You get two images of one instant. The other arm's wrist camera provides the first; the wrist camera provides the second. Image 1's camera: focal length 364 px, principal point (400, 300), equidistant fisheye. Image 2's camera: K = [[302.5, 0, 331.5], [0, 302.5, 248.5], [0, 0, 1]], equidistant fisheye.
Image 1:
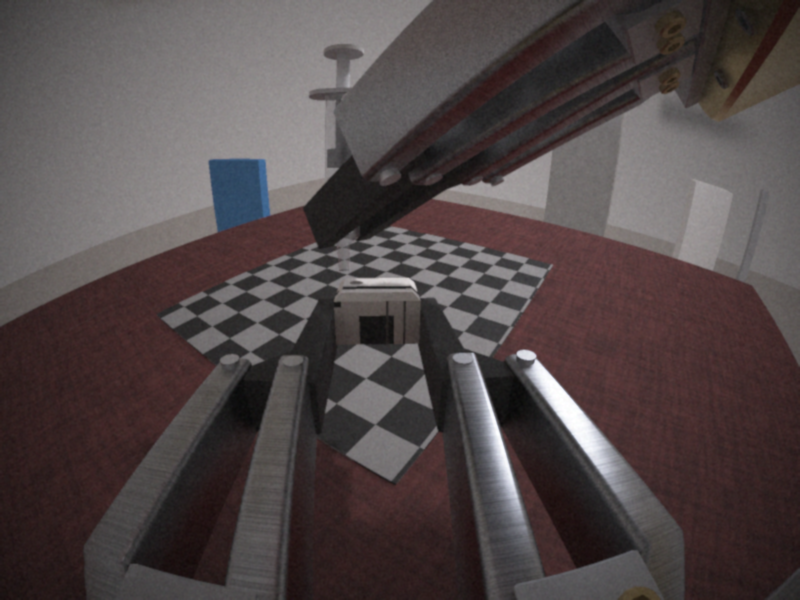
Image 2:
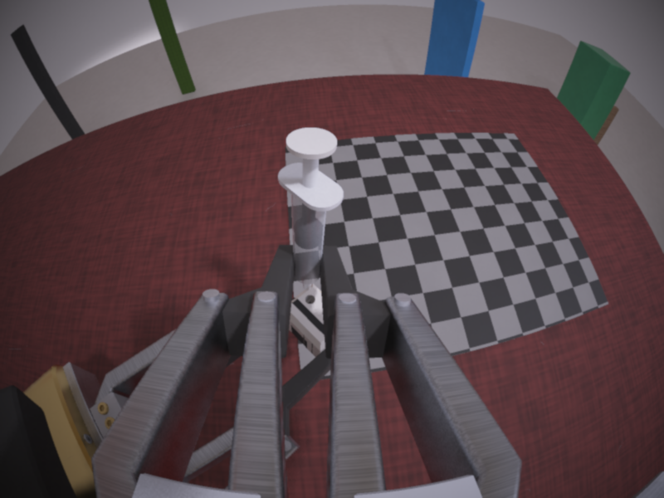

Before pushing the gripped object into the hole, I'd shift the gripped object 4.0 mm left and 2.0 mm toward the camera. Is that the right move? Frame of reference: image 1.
No. That move goes the wrong way. Shift the gripped object 4.0 mm right and 2.0 mm toward the camera. Then push it straight in.
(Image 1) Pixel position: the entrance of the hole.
(356, 282)
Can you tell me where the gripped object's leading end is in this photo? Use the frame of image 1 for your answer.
(344, 270)
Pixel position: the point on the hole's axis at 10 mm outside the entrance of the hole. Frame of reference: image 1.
(355, 254)
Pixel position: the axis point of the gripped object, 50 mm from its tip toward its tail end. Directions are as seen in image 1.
(342, 122)
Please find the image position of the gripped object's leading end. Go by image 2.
(307, 287)
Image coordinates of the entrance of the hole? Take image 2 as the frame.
(310, 299)
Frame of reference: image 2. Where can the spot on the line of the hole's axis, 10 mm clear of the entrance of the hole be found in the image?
(310, 288)
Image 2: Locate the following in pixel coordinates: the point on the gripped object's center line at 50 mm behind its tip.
(309, 208)
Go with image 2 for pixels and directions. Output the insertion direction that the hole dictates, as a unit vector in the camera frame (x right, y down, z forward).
[-0.08, 0.60, 0.80]
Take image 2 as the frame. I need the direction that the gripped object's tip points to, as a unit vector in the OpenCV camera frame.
[-0.08, 0.60, 0.80]
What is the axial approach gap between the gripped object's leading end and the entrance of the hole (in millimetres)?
3.9 mm
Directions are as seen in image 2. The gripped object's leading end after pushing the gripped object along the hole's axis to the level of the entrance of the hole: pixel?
(306, 291)
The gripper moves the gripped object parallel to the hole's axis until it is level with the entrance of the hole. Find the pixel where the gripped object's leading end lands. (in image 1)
(344, 281)
